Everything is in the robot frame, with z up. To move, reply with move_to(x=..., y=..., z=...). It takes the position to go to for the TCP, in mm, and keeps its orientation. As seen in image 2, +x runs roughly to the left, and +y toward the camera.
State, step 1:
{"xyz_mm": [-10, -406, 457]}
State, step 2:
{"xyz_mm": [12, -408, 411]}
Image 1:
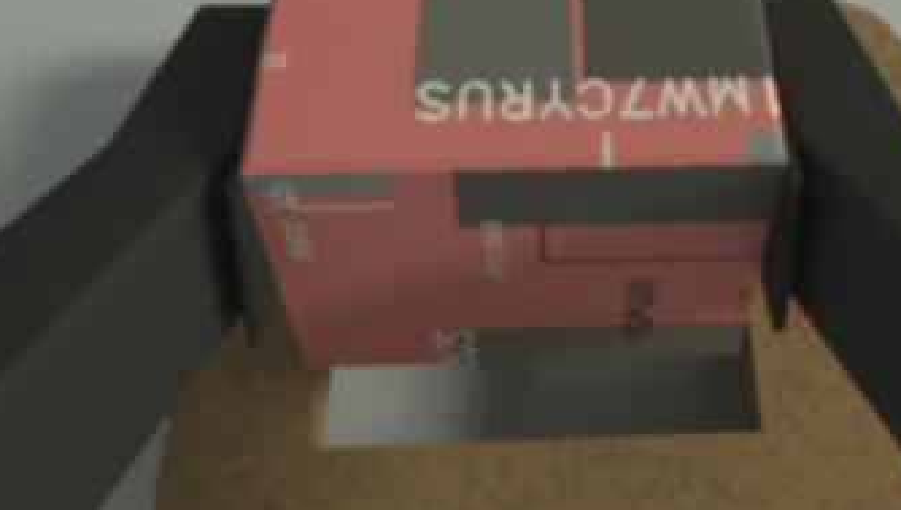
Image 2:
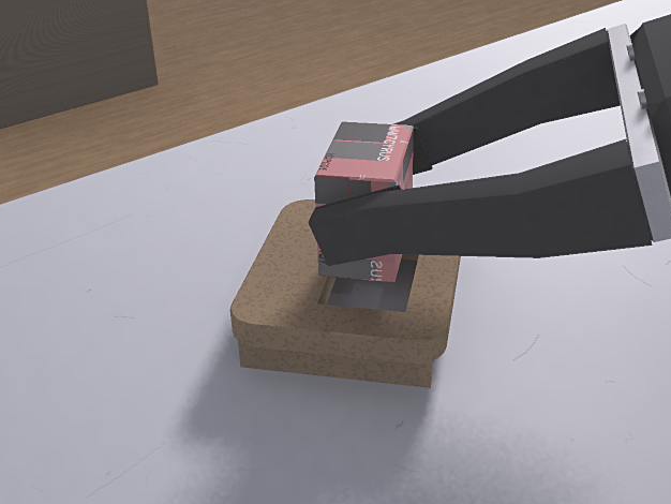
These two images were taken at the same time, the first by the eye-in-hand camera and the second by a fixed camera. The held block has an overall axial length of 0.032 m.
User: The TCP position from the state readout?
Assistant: [12, -408, 411]
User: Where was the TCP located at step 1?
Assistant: [-10, -406, 457]
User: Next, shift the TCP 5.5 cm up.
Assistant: move_to(x=12, y=-408, z=466)
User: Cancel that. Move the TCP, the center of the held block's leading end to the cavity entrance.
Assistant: move_to(x=11, y=-409, z=402)
